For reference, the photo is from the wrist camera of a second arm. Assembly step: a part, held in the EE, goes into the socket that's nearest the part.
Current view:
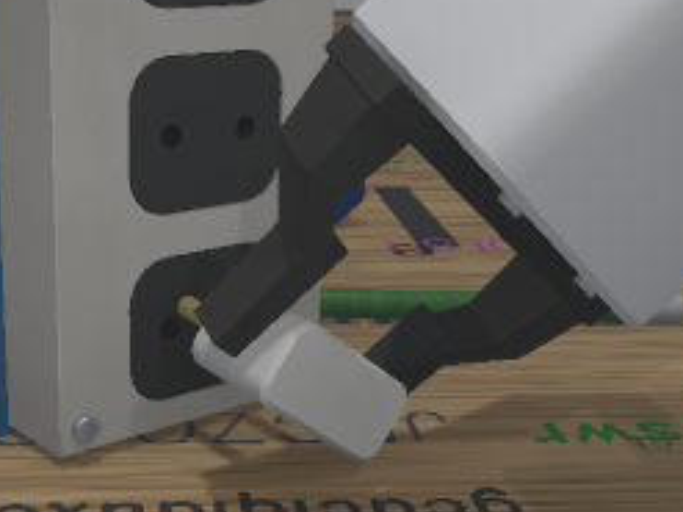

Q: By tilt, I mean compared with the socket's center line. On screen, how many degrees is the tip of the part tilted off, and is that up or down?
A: 4.5°, up

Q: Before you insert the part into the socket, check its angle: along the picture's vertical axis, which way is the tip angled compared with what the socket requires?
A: Up

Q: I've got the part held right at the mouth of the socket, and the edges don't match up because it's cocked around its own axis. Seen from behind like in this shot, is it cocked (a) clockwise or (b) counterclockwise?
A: a

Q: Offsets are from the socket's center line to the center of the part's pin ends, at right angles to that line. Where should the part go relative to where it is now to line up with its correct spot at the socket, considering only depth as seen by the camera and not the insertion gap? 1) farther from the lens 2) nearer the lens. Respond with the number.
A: 2

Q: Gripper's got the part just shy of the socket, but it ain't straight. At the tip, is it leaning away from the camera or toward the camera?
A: Away
